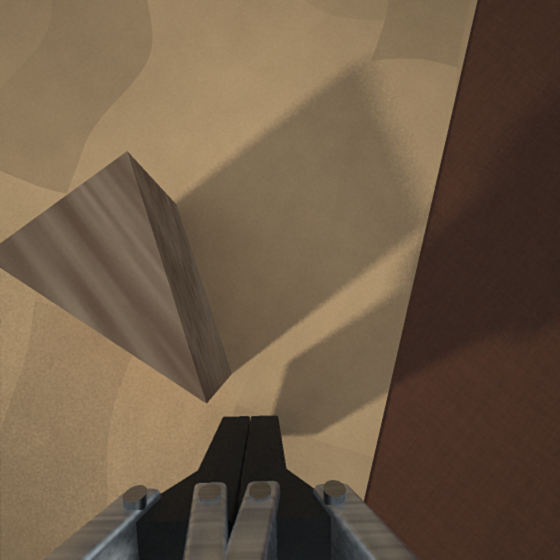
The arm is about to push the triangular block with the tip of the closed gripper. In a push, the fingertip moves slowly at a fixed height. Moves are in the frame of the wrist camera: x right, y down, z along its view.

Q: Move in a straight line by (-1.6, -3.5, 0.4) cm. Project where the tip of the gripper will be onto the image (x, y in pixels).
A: (204, 331)

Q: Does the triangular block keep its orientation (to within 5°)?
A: No.
